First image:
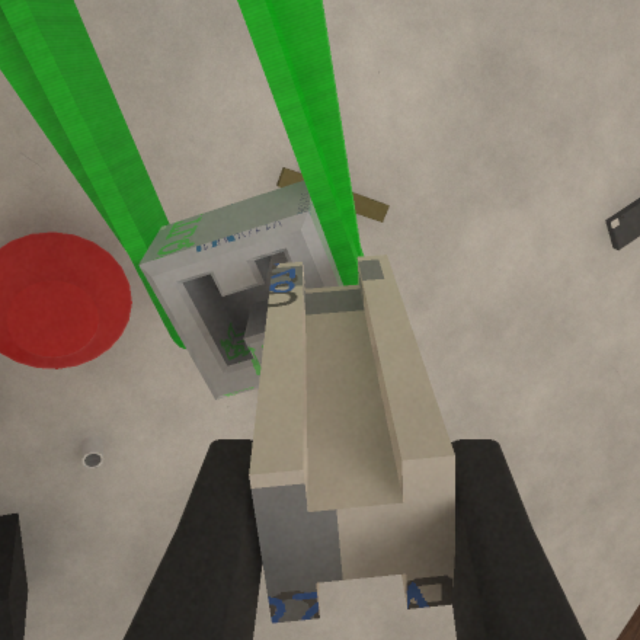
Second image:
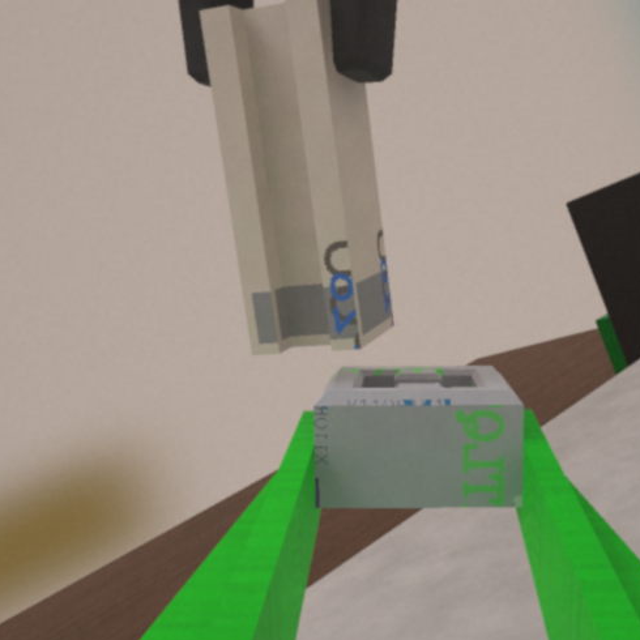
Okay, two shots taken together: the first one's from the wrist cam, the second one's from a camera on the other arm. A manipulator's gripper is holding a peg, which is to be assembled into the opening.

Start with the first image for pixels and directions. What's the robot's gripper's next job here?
Tilt the peg's tail end 3° to the left and 7° away from the viewer, pivoting on its tip. Twist it 16° anticlockwise, as seen from its tail end. Shift the peg 14 mm to the left and 8 mm away from the viewer. Then push it straight in.

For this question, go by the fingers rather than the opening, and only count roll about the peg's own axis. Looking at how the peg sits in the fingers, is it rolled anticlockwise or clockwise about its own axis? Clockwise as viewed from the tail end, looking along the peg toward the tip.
Anticlockwise
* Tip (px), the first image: (334, 311)
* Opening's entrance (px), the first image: (253, 314)
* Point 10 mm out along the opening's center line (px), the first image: (245, 344)
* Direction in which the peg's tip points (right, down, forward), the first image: [-0.07, -0.40, 0.91]
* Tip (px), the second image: (325, 340)
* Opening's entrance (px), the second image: (418, 378)
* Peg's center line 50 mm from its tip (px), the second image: (285, 42)
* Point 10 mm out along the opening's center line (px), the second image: (418, 321)
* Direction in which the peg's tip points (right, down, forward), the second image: [0.11, 0.97, 0.20]
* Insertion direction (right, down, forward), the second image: [0.01, 0.99, 0.12]
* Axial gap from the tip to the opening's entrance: 7 mm
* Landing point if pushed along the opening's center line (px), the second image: (326, 378)
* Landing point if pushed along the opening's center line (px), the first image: (335, 291)
